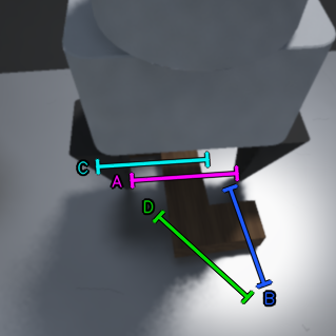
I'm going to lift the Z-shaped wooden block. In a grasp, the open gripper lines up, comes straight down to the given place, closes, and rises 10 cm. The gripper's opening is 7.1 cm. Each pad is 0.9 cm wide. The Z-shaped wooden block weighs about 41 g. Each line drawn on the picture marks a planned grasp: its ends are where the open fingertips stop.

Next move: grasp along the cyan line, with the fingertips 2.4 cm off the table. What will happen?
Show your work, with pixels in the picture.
Open fingertips: (97, 166) and (207, 159)
Way in: clear.
Between the pads: nothing. They close 0.7 cm short of it.
Answer: The fingers miss it, and close on air.
